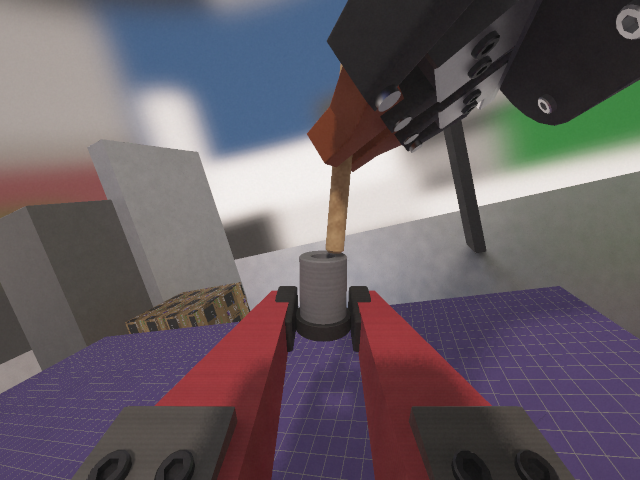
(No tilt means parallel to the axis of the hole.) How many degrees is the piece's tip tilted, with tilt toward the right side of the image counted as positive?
-4.4°
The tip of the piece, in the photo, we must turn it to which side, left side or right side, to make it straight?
right
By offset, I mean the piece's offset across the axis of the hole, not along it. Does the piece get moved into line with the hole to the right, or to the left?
left
